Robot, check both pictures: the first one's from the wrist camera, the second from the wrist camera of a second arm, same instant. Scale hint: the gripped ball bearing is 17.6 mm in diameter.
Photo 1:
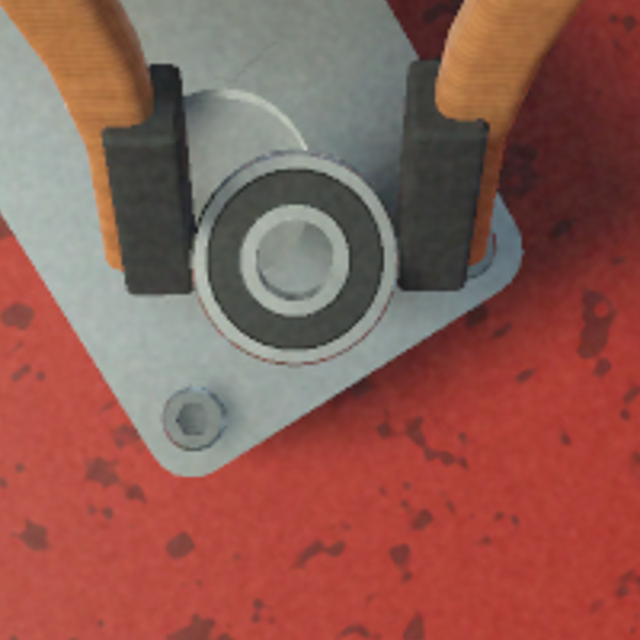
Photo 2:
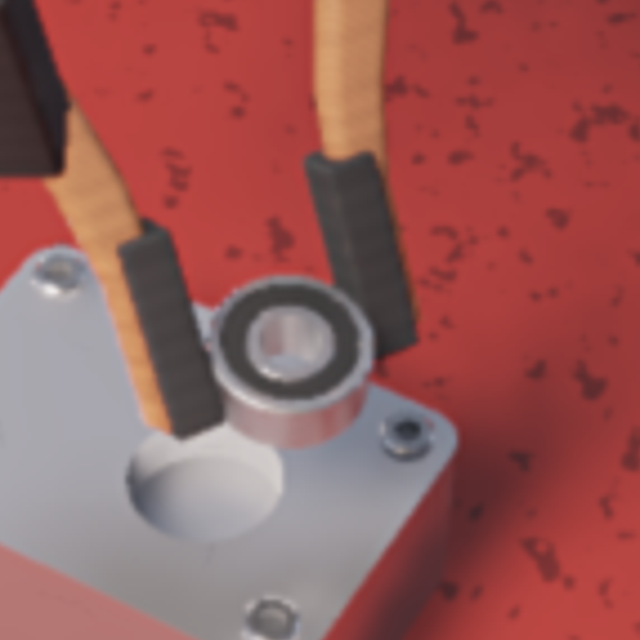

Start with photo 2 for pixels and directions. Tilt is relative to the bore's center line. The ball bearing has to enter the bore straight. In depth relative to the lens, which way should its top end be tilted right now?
Away from the lens
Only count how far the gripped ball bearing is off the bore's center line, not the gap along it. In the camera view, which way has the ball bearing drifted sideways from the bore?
To the right
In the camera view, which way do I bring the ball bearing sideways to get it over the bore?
To the left
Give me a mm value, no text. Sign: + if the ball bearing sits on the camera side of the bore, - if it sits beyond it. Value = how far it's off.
3.8
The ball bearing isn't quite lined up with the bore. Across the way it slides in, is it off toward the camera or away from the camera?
toward
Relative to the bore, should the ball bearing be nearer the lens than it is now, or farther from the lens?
Farther
